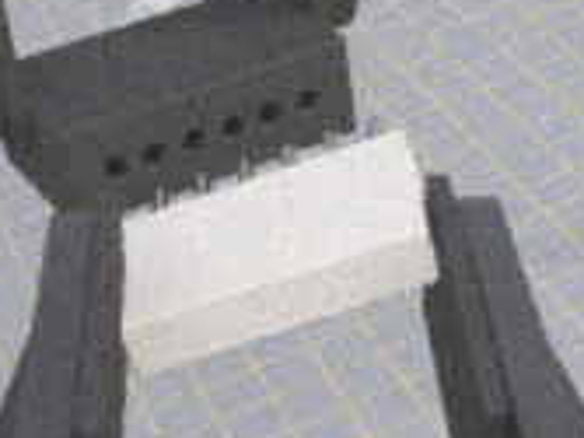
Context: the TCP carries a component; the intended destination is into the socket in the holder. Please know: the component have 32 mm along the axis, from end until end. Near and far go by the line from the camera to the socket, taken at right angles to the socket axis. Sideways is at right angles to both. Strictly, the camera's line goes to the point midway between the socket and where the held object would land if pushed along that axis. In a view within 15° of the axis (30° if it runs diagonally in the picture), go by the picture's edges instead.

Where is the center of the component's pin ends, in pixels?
(267,160)
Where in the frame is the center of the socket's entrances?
(213,134)
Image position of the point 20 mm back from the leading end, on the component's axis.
(274,246)
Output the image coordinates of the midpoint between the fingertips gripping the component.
(274,248)
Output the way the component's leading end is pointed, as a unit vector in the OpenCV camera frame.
[-0.04, -0.48, 0.88]
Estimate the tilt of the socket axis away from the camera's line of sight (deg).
33
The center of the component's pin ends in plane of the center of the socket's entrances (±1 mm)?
No
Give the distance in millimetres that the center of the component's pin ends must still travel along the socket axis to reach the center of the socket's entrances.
14.5 mm
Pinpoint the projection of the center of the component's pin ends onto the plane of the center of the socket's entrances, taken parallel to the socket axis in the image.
(211,115)
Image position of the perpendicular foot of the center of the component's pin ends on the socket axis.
(269,179)
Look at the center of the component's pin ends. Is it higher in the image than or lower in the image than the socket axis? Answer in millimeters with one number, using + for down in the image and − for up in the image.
-1.5
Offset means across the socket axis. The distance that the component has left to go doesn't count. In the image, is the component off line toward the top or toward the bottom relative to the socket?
Toward the top
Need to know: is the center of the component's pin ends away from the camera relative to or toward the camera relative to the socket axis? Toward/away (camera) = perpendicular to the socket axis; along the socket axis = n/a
Toward
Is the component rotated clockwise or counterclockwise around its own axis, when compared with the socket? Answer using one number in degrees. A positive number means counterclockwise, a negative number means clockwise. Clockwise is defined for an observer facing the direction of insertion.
12
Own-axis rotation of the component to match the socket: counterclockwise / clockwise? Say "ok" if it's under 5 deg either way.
Clockwise
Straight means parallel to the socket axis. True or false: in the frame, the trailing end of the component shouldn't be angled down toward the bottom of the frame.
True
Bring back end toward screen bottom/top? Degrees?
Toward screen top, 19°
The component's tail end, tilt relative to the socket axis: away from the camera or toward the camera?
Toward
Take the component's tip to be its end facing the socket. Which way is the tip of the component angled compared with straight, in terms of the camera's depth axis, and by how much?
Away from the camera, 16°
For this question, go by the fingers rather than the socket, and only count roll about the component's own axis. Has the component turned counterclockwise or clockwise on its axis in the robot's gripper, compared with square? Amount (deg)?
18 deg counterclockwise
